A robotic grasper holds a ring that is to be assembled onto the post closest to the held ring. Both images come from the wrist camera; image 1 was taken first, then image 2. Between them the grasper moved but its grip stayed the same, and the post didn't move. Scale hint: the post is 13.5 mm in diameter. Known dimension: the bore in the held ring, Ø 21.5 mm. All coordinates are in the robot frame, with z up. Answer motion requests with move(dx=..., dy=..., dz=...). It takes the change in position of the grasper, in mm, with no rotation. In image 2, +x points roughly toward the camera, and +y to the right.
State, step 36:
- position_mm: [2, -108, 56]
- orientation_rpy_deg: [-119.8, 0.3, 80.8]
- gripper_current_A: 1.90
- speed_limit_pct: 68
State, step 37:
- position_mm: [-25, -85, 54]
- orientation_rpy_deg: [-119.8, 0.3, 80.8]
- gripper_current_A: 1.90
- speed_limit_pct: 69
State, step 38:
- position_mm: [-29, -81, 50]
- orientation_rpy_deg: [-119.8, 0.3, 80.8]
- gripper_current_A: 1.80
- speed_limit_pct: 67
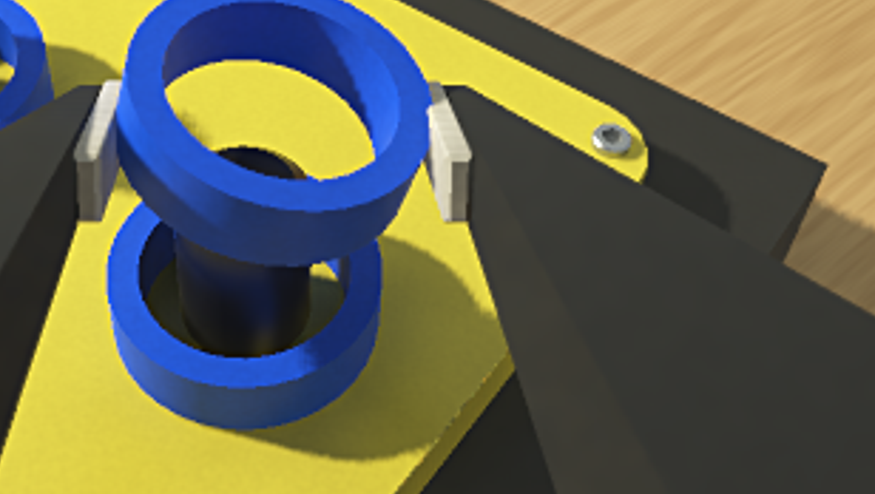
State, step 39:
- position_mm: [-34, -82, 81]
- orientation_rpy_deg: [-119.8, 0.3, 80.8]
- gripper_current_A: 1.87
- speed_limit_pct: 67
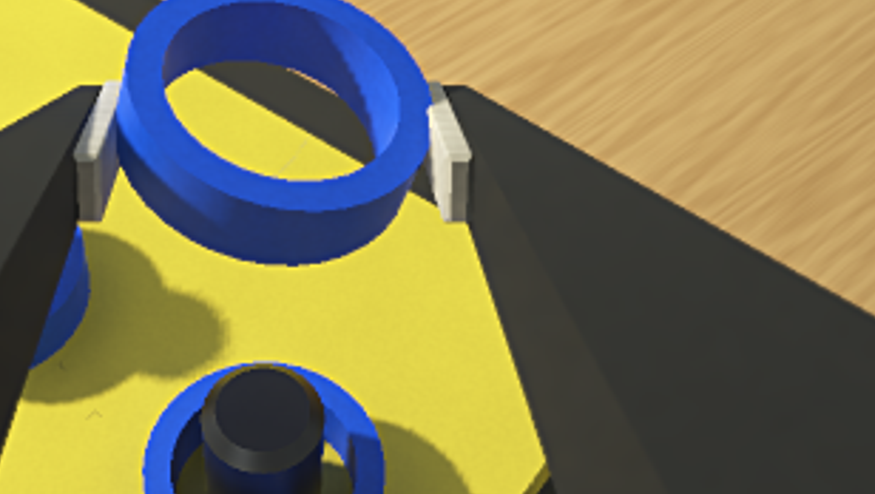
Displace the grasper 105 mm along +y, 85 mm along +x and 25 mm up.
move(dx=85, dy=105, dz=25)

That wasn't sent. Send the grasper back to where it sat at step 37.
move(dx=9, dy=-3, dz=-27)
